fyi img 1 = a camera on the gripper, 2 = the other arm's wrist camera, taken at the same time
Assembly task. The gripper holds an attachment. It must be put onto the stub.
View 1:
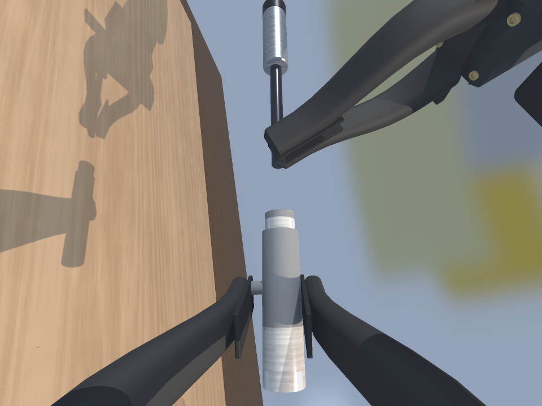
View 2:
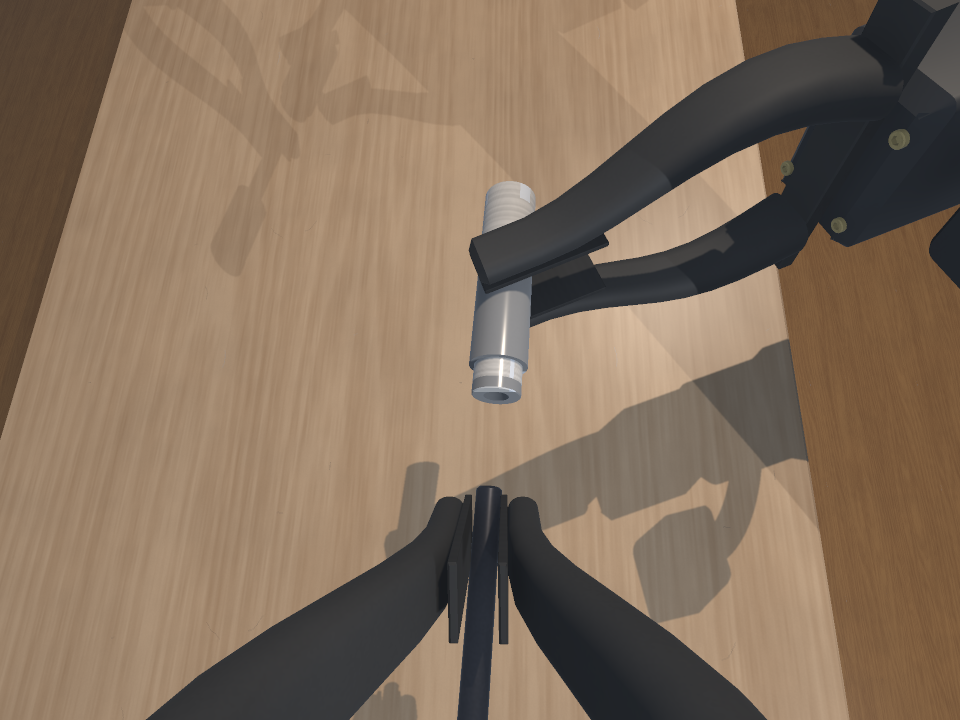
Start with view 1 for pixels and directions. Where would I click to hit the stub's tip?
[278, 166]
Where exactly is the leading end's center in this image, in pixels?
[279, 213]
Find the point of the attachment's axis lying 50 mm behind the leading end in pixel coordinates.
[282, 328]
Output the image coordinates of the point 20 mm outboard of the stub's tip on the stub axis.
[279, 203]
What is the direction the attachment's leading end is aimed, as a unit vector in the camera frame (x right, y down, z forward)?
[-0.01, -0.94, 0.33]
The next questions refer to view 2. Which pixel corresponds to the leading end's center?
[496, 396]
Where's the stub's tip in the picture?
[489, 487]
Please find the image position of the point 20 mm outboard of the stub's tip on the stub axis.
[494, 413]
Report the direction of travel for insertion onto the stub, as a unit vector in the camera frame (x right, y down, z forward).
[-0.08, 0.91, -0.40]
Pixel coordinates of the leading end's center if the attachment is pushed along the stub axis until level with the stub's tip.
[489, 487]
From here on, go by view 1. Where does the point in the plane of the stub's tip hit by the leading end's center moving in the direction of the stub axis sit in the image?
[278, 166]
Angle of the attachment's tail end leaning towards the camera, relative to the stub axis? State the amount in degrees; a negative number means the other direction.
0
